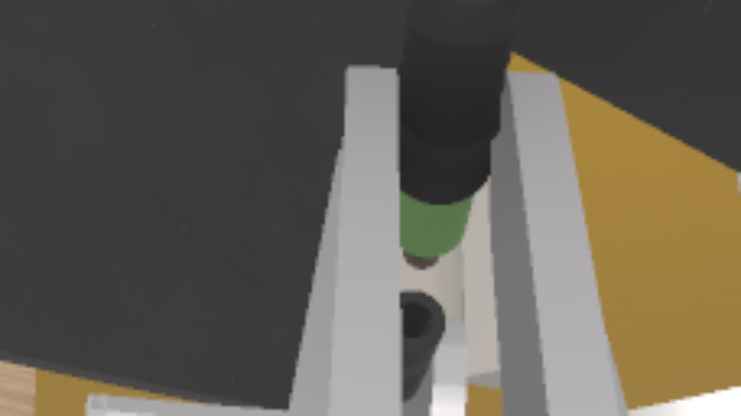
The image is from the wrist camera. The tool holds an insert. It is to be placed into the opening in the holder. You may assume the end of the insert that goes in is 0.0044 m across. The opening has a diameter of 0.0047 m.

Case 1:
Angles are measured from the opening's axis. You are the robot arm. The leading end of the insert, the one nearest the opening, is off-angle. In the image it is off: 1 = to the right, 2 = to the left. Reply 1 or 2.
1
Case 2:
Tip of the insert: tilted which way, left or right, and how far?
3° to the right
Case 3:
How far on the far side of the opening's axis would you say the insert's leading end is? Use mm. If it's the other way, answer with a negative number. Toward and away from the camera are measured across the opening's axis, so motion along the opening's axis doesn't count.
3.3
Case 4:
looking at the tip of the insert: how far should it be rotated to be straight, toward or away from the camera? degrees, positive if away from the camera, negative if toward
-2°
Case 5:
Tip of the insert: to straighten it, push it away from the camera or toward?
Toward
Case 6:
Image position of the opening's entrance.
(413, 319)
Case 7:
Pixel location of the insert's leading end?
(421, 252)
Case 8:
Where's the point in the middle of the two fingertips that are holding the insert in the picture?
(443, 110)
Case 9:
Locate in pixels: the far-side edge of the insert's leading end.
(427, 236)
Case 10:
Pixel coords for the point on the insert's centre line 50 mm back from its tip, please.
(459, 34)
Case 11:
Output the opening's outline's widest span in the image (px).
37 px
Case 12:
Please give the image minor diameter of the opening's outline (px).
34 px
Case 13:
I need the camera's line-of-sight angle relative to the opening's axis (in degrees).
22°
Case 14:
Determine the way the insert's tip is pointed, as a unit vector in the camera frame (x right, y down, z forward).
[-0.01, 0.50, 0.87]
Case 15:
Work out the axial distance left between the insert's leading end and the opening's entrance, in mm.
12.9 mm
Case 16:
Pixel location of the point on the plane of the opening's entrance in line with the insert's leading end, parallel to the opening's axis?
(407, 292)
